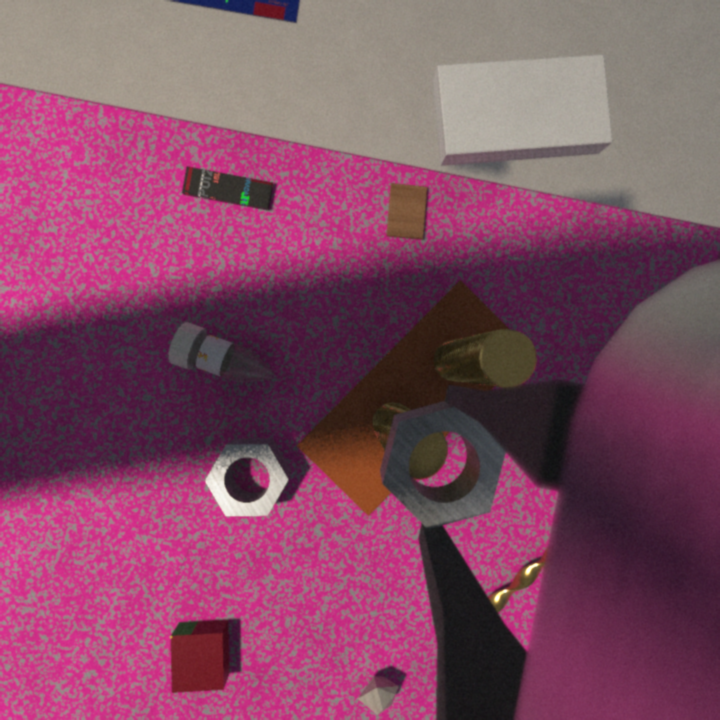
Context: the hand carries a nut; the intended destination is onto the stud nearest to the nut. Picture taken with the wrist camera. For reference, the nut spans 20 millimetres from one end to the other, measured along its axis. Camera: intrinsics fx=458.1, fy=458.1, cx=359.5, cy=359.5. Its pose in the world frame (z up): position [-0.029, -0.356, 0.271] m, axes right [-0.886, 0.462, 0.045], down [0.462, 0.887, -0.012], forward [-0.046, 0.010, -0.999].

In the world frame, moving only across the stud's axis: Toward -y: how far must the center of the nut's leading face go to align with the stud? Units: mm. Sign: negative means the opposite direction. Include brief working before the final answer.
Move to the right ≈ -6.0 mm, along [-0.89, 0.46, 0.00]
Move toward the bottom of the picture ≈ -1.4 mm, along [0.46, 0.89, 0.00]
y: -6.0 × 0.46 + -1.4 × 0.89 = -4.0 mm
So: 4.0

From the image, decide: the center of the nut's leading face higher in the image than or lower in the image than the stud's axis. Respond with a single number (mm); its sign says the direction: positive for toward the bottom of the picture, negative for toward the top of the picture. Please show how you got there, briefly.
Leading end at [434, 454], stud at [418, 451]
Gap along the axis ≈ 1.2 mm
Pushed straight on, it lands at [434, 454]
Its miss has a component of 3.5 px toward the bottom of the picture
Scale that way ≈ 2.56 px/mm
Offset = 3.5 / 2.56 = 1.4 mm
So: 1.4

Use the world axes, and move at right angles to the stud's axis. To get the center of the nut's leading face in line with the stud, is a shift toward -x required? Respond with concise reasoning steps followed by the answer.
Move to the right ≈ -6.0 mm, along [-0.89, 0.46, 0.00]
Move toward the bottom of the picture ≈ -1.4 mm, along [0.46, 0.89, 0.00]
x: -6.0 × -0.89 + -1.4 × 0.46 = 4.7 mm
So: No

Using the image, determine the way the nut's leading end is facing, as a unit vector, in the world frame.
[-0.05, 0.01, -1.00]

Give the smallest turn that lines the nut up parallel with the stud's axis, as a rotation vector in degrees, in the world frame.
[-1, -3, 0]

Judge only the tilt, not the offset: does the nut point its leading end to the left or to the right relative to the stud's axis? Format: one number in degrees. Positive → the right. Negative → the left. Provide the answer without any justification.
3

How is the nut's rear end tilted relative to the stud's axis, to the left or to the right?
Left

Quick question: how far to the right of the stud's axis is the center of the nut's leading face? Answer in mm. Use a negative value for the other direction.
6.0
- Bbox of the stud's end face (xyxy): [391, 423, 446, 478]
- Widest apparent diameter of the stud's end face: 56 px
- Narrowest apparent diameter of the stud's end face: 55 px
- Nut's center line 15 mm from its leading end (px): [441, 463]
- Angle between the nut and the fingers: 0 degrees
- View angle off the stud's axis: 14 degrees
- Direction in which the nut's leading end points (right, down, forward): [0.00, 0.00, 1.00]
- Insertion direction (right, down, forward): [-0.05, 0.01, 1.00]
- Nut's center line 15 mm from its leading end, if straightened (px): [443, 463]
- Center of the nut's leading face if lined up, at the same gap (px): [419, 451]
